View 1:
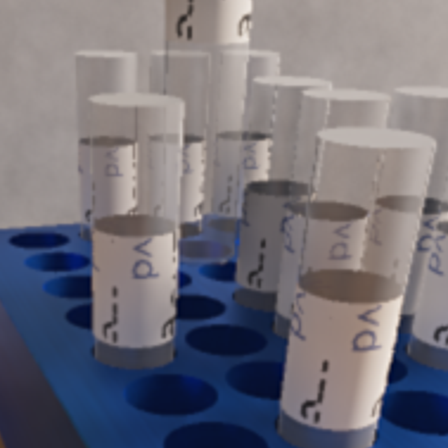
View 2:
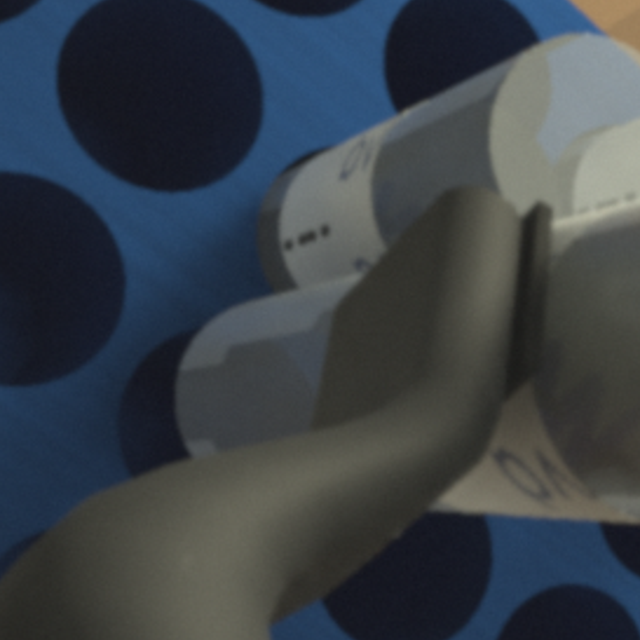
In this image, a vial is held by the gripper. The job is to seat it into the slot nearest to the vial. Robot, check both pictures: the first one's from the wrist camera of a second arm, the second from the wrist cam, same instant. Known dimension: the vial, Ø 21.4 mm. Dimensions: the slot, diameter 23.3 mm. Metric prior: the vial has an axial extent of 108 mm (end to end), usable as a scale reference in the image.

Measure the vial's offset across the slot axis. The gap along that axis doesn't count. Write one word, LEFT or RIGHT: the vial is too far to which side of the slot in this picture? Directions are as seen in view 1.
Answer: RIGHT
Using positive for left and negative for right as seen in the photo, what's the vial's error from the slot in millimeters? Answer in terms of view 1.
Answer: -2 mm
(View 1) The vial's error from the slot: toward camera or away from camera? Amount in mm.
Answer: Away from camera, 1 mm.
